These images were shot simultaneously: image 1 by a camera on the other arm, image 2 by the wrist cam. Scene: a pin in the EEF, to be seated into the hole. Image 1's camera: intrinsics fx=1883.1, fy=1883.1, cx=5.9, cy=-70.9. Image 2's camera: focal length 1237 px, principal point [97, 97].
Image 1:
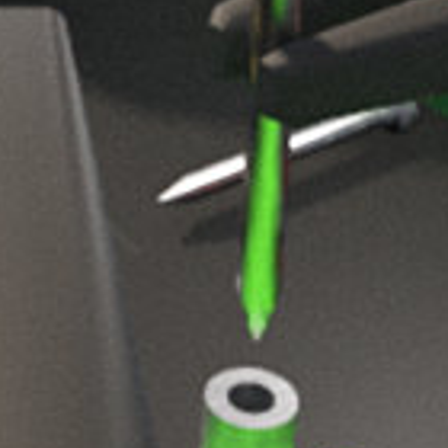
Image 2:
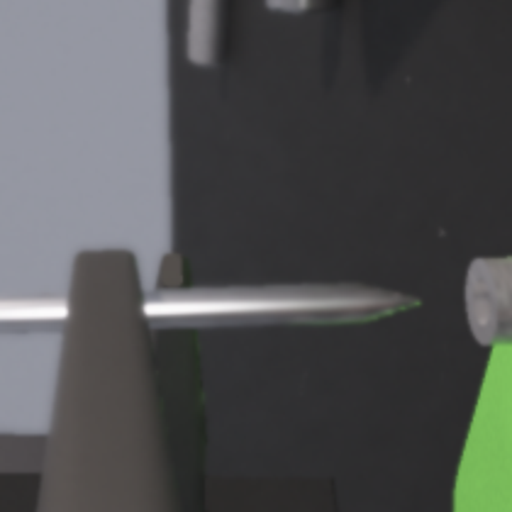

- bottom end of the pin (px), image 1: [256, 338]
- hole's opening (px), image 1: [251, 397]
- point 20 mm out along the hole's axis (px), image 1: [273, 157]
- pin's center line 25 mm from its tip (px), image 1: [273, 44]
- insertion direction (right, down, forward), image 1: [-0.02, 0.90, 0.43]
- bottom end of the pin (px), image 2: [419, 300]
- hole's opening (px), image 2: [481, 301]
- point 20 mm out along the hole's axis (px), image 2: [221, 307]
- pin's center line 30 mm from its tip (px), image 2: [26, 313]
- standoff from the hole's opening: 4.9 mm
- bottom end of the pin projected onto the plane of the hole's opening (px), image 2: [482, 299]
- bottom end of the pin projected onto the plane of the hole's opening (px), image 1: [250, 393]
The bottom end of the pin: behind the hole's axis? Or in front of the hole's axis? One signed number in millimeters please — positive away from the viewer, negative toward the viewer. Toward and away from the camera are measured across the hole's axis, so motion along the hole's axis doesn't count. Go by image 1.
0.4
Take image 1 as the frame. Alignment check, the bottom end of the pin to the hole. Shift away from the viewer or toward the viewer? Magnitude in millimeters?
toward, 0.4 mm
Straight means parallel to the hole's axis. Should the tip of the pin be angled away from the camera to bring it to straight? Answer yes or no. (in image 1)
no
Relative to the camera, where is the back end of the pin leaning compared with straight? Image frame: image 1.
Toward the camera
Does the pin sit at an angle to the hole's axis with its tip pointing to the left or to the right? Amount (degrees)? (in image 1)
right, 1°
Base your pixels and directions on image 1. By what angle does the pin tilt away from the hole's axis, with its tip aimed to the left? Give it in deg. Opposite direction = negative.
-1
